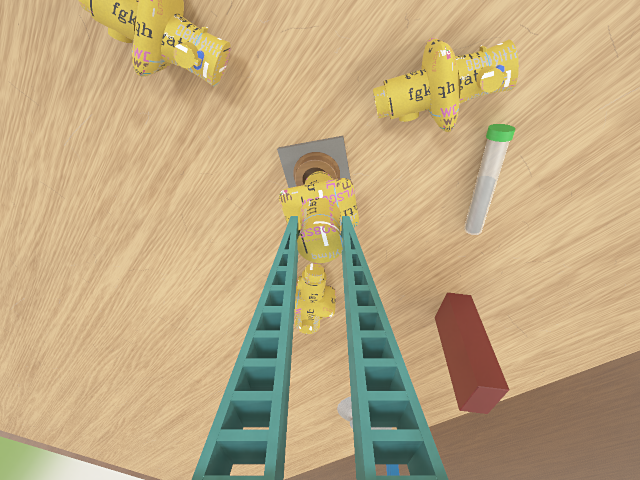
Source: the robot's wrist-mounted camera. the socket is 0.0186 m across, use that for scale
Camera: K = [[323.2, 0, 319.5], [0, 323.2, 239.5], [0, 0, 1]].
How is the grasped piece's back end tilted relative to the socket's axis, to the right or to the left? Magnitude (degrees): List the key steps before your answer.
Leading end at (320, 181)
50 mm back along its center line: (320, 223)
If it were straight, that would be at (313, 222)
The difference has a component of 6.4 px to the right
At about 1.77 px/mm, that's 6.4 / 1.77 = 3.6 mm
Its back end leans asin(3.6 / 50) = 4° that way, so its leading end points to the left
Answer: 4° right
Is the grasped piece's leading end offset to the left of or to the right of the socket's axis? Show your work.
Leading end at (320, 181), socket at (315, 180)
Gap along the axis ≈ 0.7 mm
Pushed straight in, it lands at (320, 181)
Its miss has a component of 4.4 px to the right
Scale that way ≈ 1.46 px/mm
Offset = 4.4 / 1.46 = 3.0 mm
Answer: Right
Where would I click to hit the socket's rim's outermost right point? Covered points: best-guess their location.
(329, 182)
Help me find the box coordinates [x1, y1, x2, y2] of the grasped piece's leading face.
[308, 171, 331, 191]
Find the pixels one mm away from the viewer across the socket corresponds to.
1.3
